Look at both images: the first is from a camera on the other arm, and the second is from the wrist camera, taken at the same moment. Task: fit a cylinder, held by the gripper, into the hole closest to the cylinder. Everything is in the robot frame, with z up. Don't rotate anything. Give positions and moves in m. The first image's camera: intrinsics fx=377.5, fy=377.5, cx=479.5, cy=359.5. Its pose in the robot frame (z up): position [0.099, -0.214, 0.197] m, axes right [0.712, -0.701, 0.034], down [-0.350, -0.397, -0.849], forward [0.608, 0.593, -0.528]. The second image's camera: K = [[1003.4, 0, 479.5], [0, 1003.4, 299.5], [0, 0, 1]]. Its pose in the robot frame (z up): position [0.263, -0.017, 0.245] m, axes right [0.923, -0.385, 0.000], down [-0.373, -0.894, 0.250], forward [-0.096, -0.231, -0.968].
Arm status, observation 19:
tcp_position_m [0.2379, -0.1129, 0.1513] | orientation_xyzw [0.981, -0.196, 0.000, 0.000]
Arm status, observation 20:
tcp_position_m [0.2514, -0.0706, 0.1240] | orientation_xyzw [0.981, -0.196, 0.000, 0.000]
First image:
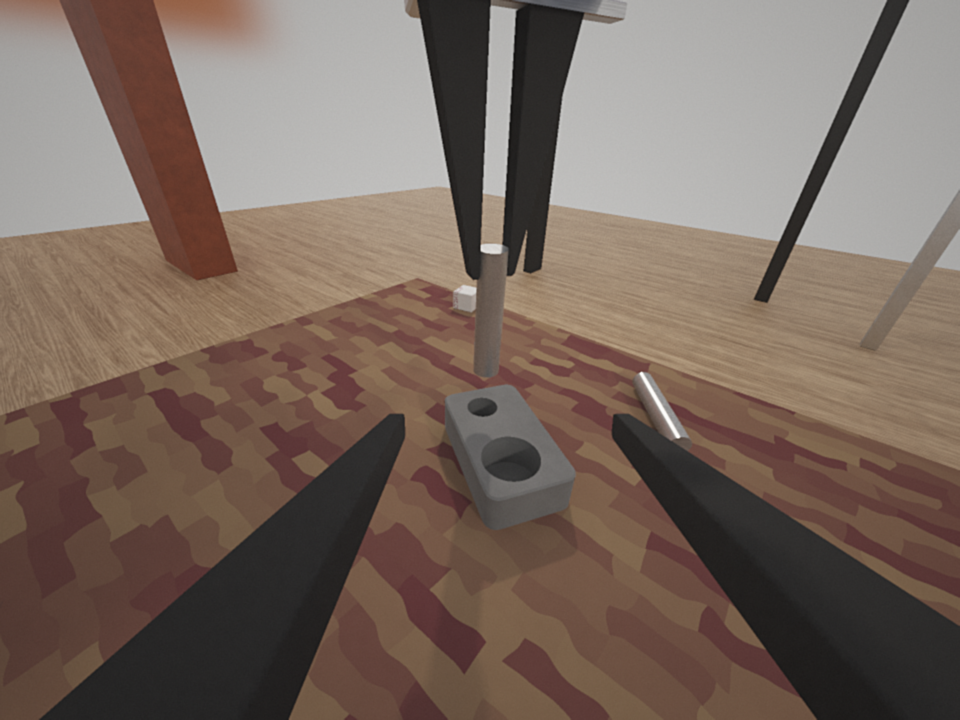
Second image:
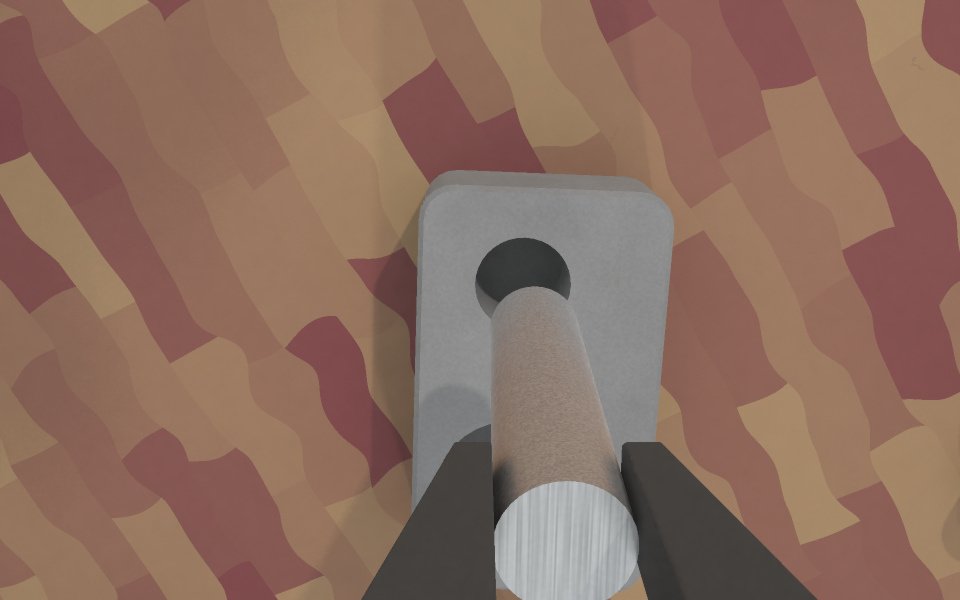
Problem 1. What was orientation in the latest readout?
[0.981, -0.196, 0.000, 0.000]

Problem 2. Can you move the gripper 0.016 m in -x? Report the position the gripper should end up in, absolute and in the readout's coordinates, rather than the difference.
[0.2354, -0.0706, 0.1240]

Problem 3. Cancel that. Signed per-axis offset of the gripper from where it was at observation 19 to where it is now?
[0.0135, 0.0423, -0.0273]

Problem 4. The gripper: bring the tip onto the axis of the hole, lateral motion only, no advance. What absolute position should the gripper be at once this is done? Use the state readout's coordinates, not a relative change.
[0.2510, -0.0694, 0.1240]
